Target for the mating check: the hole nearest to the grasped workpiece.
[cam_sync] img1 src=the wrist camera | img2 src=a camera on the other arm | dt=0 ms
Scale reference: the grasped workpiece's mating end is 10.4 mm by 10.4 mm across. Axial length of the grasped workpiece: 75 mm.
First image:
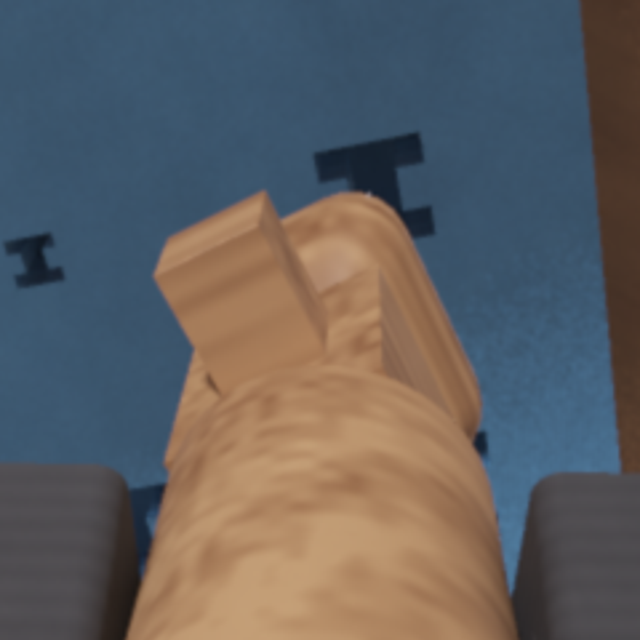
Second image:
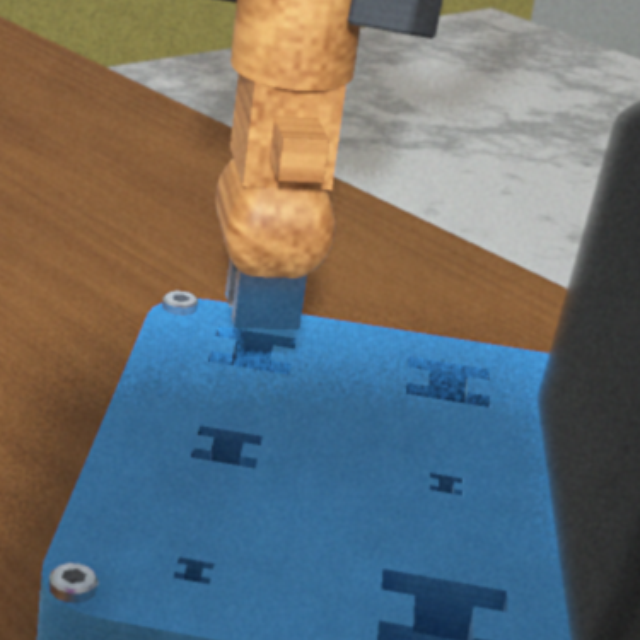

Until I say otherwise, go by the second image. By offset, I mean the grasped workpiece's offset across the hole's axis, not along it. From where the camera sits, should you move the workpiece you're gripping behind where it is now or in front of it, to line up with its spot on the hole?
Behind
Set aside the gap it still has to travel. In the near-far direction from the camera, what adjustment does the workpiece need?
Move it farther from the camera.
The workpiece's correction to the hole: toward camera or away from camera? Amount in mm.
Away from camera, 2.7 mm.
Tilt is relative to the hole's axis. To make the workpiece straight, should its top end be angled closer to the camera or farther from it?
It should be angled farther from the camera.
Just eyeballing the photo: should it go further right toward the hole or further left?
It should go further left.
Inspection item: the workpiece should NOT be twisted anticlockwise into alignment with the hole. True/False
True
